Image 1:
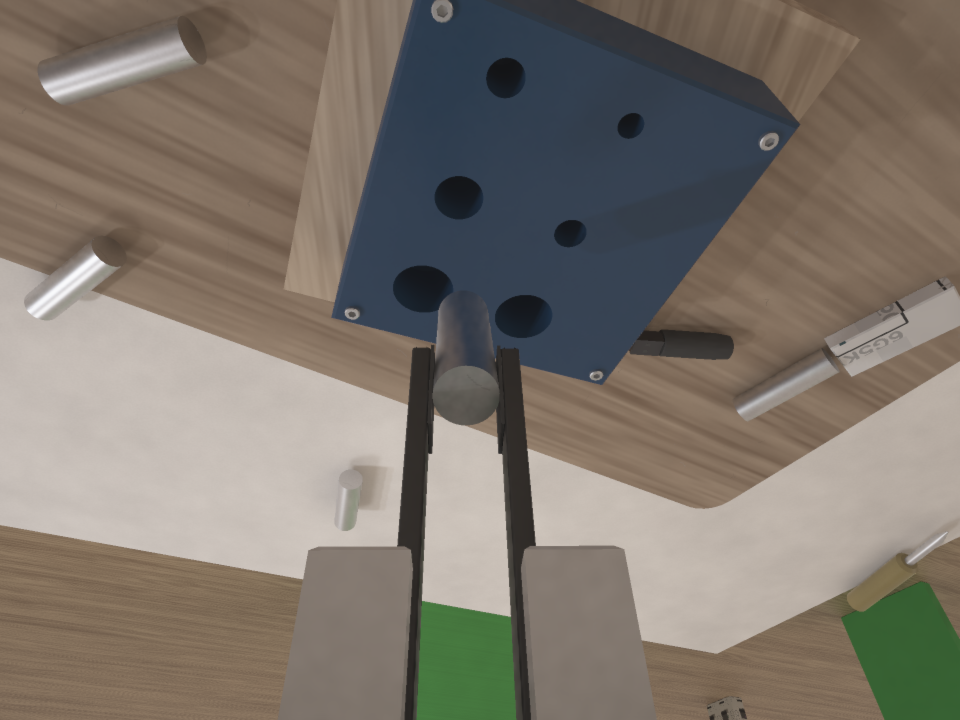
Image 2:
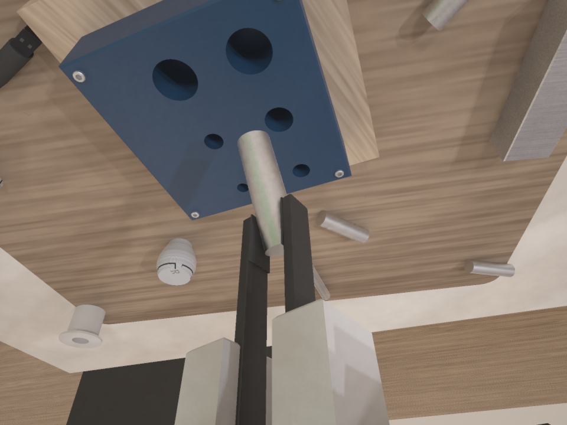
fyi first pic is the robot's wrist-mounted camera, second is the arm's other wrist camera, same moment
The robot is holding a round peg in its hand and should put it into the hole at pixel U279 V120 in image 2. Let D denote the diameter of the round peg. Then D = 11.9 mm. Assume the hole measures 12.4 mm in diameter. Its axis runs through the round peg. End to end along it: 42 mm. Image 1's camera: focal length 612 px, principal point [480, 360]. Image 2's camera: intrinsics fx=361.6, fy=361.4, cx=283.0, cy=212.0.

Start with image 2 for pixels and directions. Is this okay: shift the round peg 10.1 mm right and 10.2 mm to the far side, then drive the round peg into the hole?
No. Swing the round peg's back end 13° left and 17° to the near side, pivoting on its tip. Then make that move, and guide it straight in.
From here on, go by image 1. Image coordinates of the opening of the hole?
[458, 198]
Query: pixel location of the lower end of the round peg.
[463, 314]
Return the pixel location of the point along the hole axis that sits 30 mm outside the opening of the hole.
[458, 270]
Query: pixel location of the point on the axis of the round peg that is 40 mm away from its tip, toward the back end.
[466, 390]
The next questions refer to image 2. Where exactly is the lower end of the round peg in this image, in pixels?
[253, 141]
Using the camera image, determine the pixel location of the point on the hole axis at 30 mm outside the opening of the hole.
[281, 165]
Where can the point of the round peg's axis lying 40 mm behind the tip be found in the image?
[281, 242]
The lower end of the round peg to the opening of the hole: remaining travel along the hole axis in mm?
28.2 mm
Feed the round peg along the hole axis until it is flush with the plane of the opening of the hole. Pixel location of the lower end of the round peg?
[254, 98]
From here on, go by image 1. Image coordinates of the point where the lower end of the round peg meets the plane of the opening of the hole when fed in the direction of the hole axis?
[463, 245]
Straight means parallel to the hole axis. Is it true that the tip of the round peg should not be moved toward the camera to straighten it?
No
